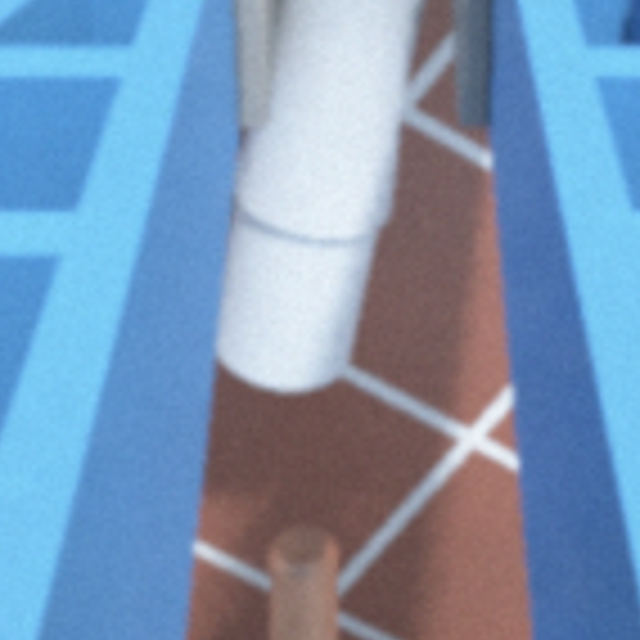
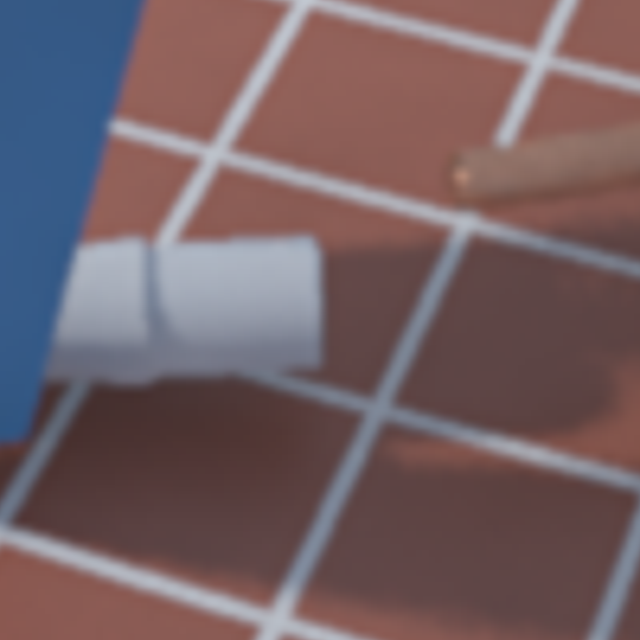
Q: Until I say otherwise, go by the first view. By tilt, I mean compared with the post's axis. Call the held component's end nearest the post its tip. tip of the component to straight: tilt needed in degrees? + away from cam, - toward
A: +2°

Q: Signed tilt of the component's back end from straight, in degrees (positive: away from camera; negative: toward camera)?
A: +2°

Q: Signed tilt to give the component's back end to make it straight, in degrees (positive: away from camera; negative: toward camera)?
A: -2°

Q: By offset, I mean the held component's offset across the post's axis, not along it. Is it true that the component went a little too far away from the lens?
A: Yes

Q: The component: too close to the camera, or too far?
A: Too far

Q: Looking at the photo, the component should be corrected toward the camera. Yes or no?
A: Yes

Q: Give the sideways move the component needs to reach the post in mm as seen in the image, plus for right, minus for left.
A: +1 mm

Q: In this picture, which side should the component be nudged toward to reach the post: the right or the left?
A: It should be nudged toward the right.

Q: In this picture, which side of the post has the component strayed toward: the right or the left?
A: It has strayed toward the left.

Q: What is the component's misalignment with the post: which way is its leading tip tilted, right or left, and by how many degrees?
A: Left, 11 degrees
